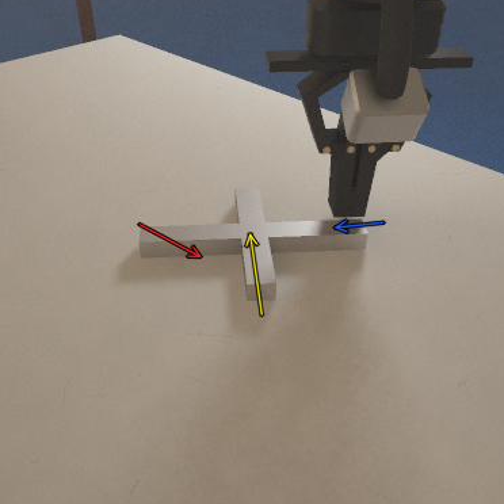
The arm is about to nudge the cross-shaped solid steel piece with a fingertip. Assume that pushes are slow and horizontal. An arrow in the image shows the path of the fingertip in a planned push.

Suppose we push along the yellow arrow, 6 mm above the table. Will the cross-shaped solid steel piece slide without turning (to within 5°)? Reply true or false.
true
